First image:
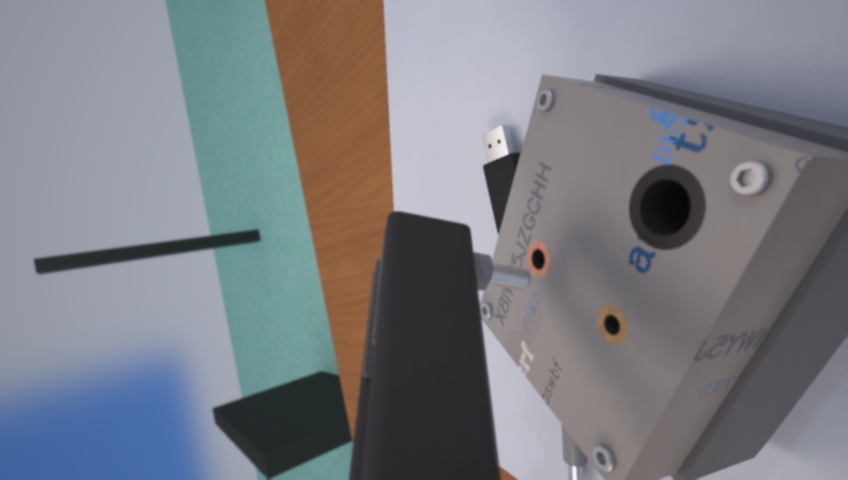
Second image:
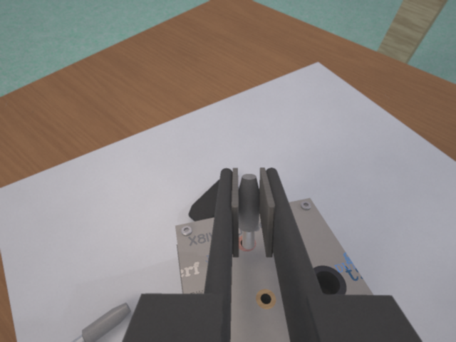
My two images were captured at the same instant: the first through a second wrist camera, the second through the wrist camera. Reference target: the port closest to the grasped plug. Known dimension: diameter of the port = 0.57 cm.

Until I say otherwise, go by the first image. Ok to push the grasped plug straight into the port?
Not yet. Tilt the grasped plug's rear end 14° down in the image and 13° toward the camera, pivoting on its tip. Move the grasped plug 5.2 mm up in the image and 5.1 mm away from the camera. Then slide it straight in.
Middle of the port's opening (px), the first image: [538, 259]
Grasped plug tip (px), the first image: [527, 280]
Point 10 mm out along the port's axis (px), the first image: [506, 261]
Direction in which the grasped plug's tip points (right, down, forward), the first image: [0.97, 0.18, 0.16]
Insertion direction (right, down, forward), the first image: [0.92, -0.03, 0.40]
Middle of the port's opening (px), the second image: [246, 243]
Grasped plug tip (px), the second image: [248, 246]
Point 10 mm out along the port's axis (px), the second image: [246, 230]
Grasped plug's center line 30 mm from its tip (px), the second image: [249, 186]
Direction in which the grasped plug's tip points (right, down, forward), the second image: [0.02, 0.93, 0.38]
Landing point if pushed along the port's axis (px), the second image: [247, 256]
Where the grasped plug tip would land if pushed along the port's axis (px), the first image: [552, 278]

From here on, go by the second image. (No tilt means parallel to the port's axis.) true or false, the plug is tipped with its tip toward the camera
true
